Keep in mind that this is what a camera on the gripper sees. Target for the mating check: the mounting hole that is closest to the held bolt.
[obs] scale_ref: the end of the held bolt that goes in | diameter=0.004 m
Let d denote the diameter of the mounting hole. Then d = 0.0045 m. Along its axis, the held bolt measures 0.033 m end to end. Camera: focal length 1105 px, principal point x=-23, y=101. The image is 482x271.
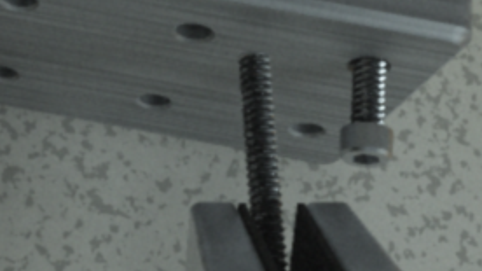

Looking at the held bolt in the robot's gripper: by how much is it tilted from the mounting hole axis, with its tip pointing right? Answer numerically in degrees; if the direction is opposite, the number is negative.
-9

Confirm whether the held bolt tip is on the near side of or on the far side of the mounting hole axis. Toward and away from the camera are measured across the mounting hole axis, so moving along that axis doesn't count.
Near side

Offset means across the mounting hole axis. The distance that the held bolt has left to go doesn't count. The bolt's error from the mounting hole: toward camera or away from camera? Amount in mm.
Toward camera, 1.3 mm.

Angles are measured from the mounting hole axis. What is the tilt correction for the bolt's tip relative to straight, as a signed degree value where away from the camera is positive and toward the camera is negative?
+7°

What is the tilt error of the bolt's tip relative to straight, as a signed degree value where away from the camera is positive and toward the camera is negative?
-7°
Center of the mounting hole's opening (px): x=193, y=33
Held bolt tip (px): x=253, y=55
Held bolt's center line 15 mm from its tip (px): x=263, y=176
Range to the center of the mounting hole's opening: 14.0 cm
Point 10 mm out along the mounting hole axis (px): x=185, y=106
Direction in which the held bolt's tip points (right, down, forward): [0.00, -0.95, 0.31]
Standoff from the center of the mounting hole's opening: 3.0 mm
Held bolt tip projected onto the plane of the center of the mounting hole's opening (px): x=255, y=33
